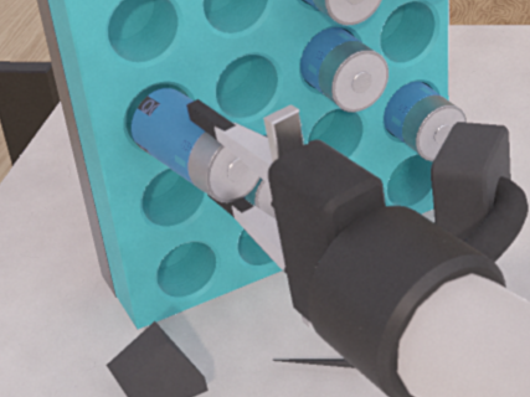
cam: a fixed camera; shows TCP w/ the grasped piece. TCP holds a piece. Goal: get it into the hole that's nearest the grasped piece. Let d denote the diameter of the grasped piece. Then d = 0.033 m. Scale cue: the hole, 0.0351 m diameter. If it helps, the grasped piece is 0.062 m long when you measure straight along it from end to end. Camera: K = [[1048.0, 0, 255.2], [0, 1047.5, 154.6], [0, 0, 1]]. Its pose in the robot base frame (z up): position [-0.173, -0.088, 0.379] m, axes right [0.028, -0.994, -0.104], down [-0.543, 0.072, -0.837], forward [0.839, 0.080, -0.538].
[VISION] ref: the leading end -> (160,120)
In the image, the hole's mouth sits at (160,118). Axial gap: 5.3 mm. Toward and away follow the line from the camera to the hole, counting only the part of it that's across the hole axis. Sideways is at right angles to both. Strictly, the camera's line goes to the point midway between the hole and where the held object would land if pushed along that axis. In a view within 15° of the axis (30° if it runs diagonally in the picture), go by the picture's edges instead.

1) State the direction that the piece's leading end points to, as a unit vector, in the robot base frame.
[0.76, 0.65, 0.01]

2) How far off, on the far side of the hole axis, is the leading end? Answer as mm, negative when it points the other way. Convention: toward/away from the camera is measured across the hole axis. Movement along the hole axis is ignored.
-3

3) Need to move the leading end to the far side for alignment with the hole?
yes
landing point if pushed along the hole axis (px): (156,115)
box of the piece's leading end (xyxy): [131, 88, 187, 151]

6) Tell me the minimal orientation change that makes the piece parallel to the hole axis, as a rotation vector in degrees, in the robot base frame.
[0, 1, -12]

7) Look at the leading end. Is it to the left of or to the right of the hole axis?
left
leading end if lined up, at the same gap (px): (165,122)
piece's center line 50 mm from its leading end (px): (222,159)

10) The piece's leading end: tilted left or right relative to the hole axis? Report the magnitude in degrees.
left, 10 deg

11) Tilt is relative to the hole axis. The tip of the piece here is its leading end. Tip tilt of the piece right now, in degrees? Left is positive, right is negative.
+10°
